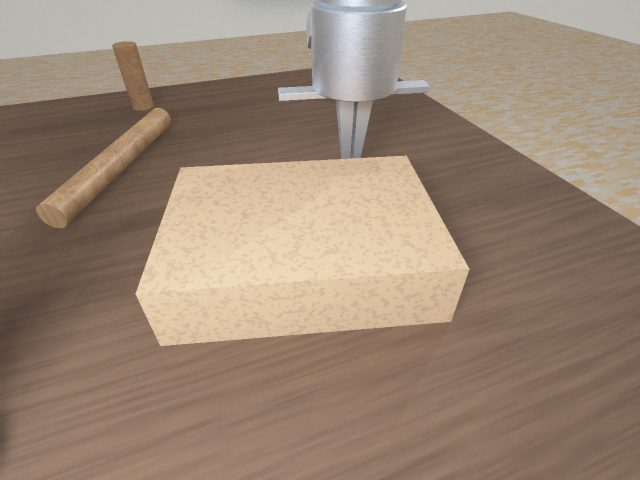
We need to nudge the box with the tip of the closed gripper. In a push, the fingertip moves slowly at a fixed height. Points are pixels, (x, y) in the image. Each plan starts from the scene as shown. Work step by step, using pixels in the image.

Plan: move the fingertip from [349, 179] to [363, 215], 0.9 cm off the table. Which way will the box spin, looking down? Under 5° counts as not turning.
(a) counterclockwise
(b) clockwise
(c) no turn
Center of mass: [301, 236]
Looking along the push, its line passes 6.0 cm left of the center of mass.
Pushing on the left turns it clockwise.
Answer: b

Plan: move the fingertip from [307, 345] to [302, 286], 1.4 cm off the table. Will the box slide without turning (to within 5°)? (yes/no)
Center of mass: [301, 236]
Looking along the push, its line passes 0.2 cm left of the center of mass.
That leaves almost no lever to turn it.
Answer: yes

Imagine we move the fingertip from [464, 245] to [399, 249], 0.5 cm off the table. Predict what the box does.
Center of mass: [301, 236]
The line of the push goes through the center of mass.
That leaves almost no lever to turn it.
Answer: It slides along with almost no turn.

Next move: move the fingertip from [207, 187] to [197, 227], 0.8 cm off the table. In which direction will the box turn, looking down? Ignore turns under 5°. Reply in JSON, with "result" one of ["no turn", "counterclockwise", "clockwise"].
Center of mass: [301, 236]
Looking along the push, its line passes 9.0 cm right of the center of mass.
Pushing on the right turns it counterclockwise.
Answer: {"result": "counterclockwise"}

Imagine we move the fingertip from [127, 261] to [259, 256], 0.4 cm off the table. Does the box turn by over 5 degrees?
Center of mass: [301, 236]
Looking along the push, its line passes 0.3 cm left of the center of mass.
That leaves almost no lever to turn it.
Answer: No.

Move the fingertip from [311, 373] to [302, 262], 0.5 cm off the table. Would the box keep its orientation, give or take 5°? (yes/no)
Center of mass: [301, 236]
Looking along the push, its line passes 0.1 cm left of the center of mass.
That leaves almost no lever to turn it.
Answer: yes
